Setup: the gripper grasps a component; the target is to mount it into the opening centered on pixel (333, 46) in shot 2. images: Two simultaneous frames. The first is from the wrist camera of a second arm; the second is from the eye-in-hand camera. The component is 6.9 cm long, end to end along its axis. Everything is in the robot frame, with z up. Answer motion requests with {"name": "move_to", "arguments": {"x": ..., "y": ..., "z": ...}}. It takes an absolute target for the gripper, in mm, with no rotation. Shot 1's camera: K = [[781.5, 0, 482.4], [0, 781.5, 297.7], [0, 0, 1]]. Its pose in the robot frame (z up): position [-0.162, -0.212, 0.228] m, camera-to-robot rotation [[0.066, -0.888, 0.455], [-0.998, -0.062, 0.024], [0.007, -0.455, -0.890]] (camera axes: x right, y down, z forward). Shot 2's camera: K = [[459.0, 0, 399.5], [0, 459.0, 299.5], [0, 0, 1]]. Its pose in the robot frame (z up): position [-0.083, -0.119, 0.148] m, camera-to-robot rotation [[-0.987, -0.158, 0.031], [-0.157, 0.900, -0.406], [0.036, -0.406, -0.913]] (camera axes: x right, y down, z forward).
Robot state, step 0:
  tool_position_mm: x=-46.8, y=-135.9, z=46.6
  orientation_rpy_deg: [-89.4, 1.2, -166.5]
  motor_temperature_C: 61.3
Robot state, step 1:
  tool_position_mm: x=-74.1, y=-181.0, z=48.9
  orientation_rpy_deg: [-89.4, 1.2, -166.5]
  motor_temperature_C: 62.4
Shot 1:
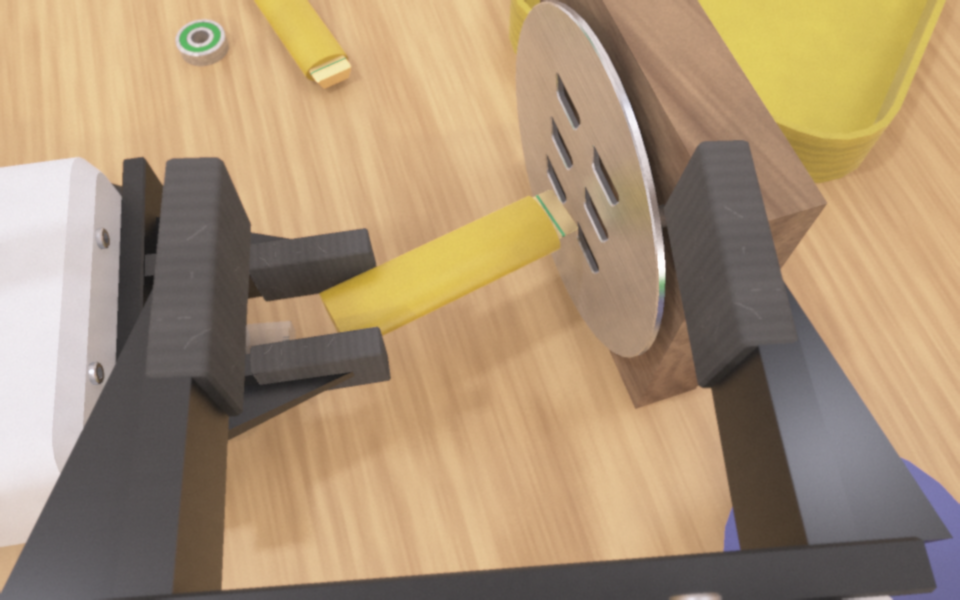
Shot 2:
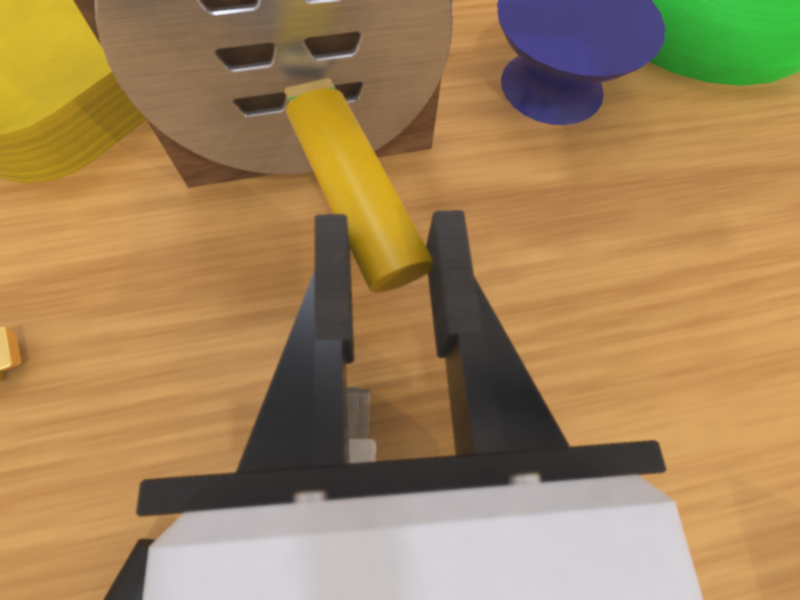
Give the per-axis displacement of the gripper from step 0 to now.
x=-27.3, y=-45.1, z=2.3
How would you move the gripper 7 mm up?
{"name": "move_to", "arguments": {"x": -74.1, "y": -181.0, "z": 55.9}}
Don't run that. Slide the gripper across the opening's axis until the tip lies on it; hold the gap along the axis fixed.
{"name": "move_to", "arguments": {"x": -82.9, "y": -184.6, "z": 59.0}}
